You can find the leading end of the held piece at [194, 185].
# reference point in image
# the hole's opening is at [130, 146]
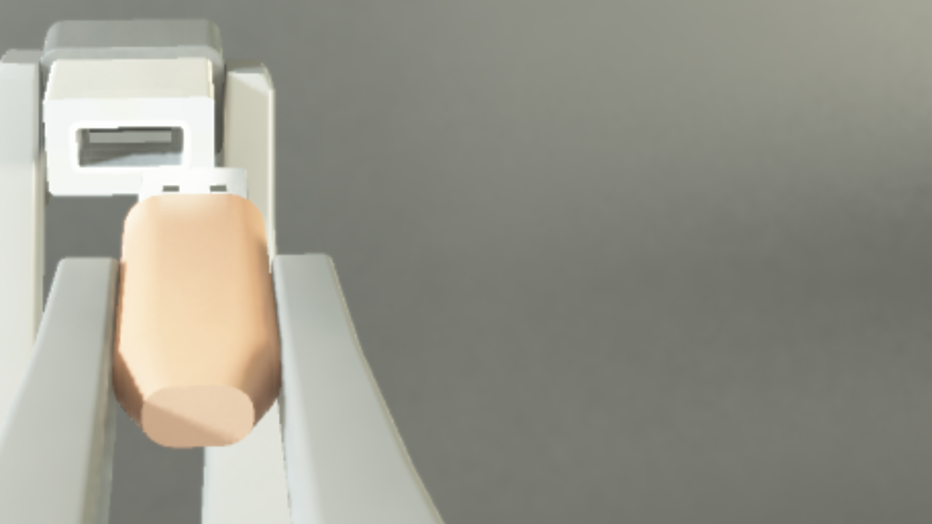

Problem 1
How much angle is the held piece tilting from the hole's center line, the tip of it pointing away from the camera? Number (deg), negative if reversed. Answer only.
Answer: 0
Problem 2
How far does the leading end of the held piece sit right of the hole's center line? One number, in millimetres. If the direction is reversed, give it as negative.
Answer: 7.5
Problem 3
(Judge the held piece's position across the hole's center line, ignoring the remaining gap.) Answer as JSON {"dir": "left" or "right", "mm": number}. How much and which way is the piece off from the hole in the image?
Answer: {"dir": "right", "mm": 7.5}
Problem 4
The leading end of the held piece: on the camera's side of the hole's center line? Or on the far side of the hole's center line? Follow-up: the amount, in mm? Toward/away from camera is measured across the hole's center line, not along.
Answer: 2.1 mm to the far side
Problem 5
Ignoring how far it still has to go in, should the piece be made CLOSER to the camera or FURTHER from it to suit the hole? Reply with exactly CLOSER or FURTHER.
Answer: CLOSER
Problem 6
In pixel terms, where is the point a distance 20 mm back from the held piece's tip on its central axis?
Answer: [195, 268]
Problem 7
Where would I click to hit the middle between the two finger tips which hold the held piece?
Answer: [195, 295]
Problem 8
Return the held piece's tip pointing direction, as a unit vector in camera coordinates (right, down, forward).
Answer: [-0.02, -0.45, 0.89]
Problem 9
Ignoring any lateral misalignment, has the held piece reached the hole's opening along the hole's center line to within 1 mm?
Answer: no
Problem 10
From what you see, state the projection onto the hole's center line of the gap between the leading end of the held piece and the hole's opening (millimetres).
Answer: 5.8
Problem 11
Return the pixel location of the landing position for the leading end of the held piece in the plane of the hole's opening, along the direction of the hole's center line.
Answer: [193, 164]
